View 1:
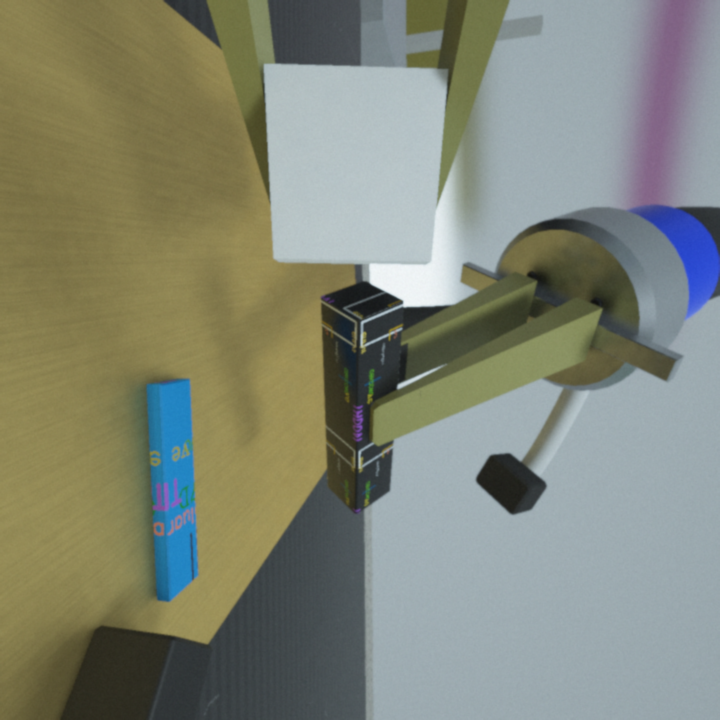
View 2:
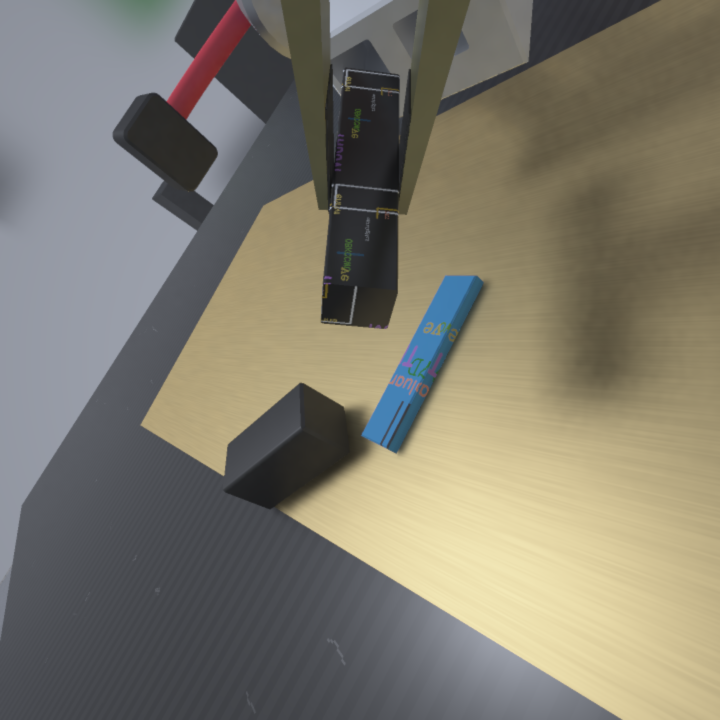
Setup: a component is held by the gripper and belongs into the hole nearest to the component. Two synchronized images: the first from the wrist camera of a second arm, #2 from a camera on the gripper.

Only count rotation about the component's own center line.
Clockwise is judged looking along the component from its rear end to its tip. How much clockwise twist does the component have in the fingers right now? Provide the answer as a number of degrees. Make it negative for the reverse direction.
4
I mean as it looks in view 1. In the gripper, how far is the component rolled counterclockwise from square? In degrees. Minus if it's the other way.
4
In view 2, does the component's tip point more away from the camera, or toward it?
Away
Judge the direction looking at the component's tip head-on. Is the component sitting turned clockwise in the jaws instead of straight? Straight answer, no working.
No
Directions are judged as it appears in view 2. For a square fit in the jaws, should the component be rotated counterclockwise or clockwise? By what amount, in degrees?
Counterclockwise, 4°
